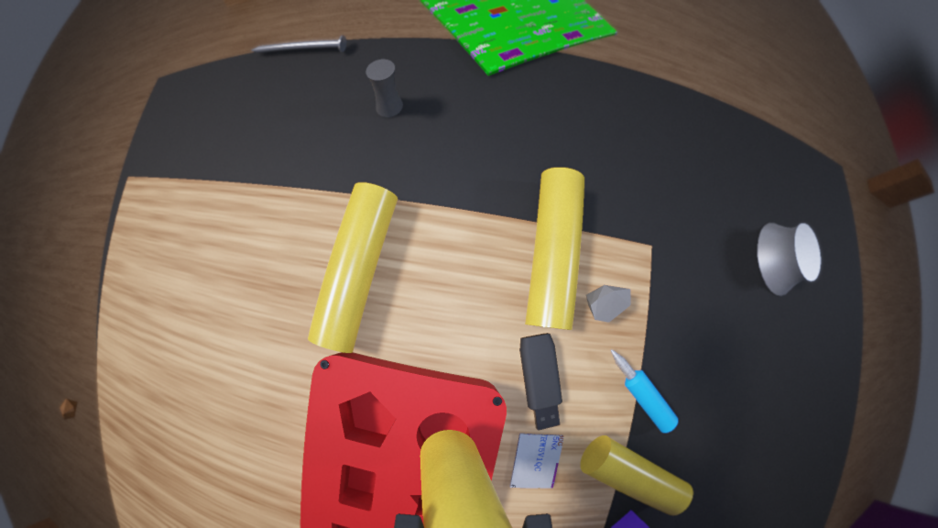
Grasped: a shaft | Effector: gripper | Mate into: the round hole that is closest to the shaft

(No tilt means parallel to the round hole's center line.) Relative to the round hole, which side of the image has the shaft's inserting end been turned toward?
Left
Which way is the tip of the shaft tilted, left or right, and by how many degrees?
Left, 5 degrees
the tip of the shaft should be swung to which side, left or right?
right
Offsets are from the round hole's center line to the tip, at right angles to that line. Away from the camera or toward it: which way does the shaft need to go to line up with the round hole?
toward
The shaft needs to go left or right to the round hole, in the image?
Left
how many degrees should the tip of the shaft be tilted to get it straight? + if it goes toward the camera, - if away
-3°
